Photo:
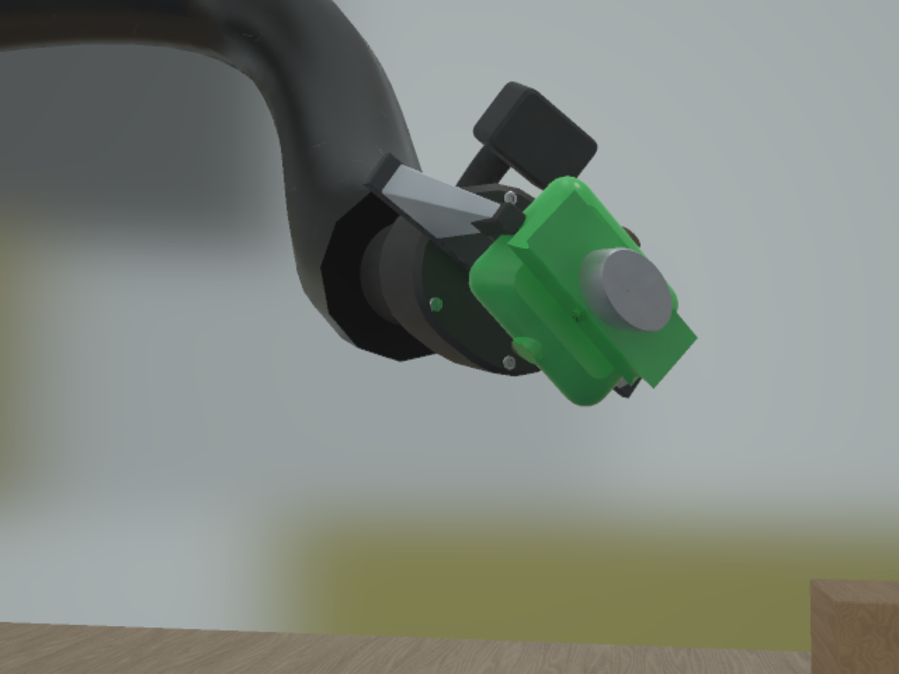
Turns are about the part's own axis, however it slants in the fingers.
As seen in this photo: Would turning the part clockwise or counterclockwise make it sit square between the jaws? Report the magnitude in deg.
10 deg counterclockwise
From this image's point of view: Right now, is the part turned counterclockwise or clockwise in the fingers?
Clockwise
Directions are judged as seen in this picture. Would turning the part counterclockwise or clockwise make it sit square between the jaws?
Counterclockwise
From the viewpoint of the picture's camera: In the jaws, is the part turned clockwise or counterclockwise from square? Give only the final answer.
Clockwise
